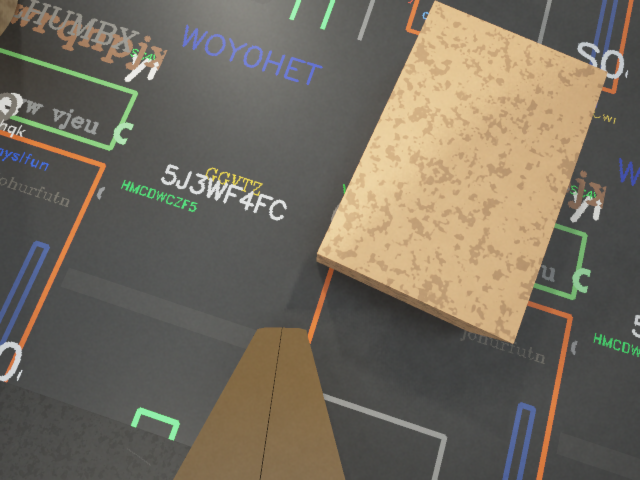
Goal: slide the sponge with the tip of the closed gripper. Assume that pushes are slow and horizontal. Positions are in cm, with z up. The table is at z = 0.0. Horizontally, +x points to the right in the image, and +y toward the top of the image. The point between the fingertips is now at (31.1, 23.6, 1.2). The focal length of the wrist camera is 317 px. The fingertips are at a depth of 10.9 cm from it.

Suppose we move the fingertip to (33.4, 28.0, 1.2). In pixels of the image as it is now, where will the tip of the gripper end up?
(348, 208)

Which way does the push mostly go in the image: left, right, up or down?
up

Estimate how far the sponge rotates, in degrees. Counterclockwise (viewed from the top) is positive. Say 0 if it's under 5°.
-11

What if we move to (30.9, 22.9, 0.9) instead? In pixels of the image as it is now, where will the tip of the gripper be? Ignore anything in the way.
(278, 354)

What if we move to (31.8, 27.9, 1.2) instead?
(305, 212)

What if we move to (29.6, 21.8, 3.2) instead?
(221, 415)

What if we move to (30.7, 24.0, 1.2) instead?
(271, 321)

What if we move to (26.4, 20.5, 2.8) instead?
(105, 459)
